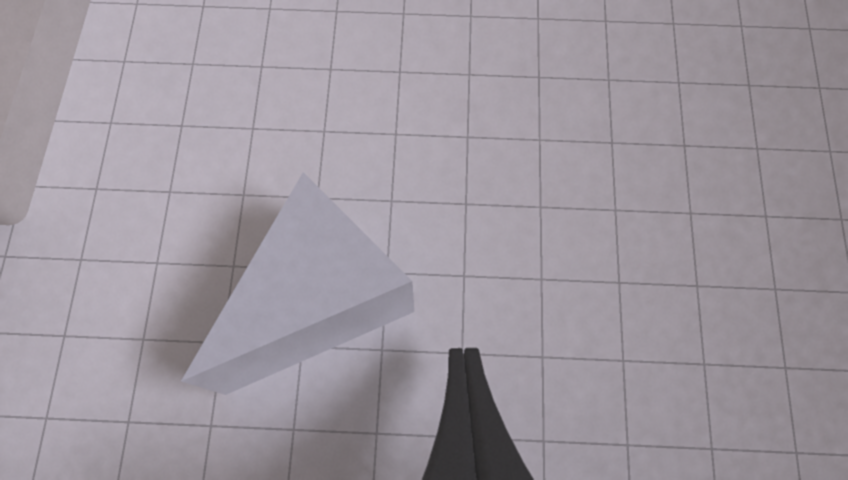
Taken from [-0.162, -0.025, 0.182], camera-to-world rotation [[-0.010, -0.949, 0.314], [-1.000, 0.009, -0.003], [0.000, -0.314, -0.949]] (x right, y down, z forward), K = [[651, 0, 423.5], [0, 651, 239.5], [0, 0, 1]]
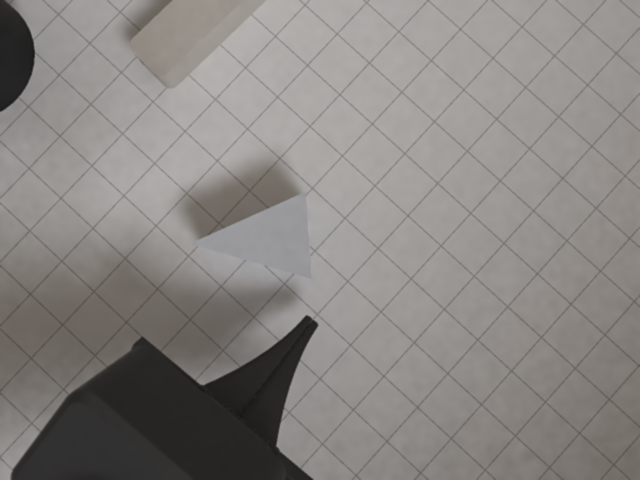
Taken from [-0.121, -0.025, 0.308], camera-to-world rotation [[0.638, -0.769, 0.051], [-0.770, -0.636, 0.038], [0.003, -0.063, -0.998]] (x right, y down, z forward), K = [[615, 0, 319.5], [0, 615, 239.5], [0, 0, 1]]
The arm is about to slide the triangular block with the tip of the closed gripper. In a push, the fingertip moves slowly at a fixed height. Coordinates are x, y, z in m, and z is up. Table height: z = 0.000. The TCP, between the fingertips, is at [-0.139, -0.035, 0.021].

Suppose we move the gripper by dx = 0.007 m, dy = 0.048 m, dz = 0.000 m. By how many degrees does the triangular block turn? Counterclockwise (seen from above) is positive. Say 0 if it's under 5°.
-19

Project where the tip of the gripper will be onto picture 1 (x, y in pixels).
[269, 331]

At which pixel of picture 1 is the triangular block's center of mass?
[312, 292]
